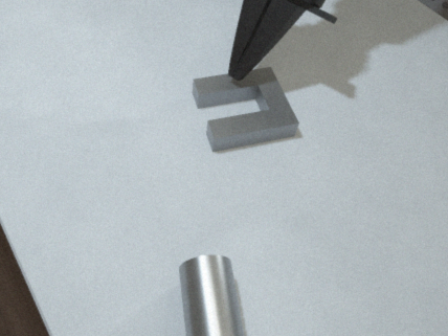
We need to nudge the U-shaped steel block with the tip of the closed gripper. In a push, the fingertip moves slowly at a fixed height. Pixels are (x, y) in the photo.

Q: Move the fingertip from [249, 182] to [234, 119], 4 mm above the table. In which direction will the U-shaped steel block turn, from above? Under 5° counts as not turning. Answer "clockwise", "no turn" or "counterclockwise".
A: clockwise
